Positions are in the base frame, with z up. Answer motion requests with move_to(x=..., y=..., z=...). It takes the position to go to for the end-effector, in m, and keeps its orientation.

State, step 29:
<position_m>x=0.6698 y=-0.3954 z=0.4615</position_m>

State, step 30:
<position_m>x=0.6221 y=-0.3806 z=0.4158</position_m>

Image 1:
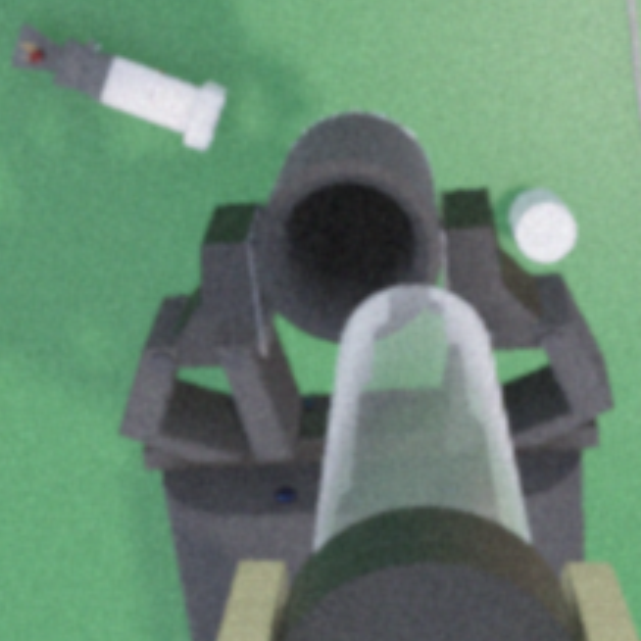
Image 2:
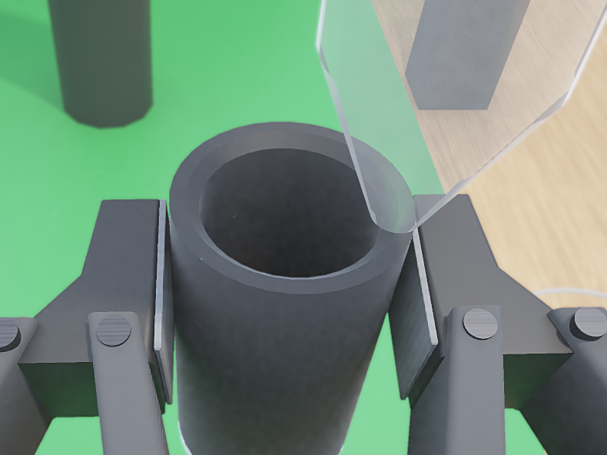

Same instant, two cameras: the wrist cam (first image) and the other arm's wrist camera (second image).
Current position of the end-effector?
x=0.6221 y=-0.3806 z=0.4158
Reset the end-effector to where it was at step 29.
move_to(x=0.6698, y=-0.3954, z=0.4615)
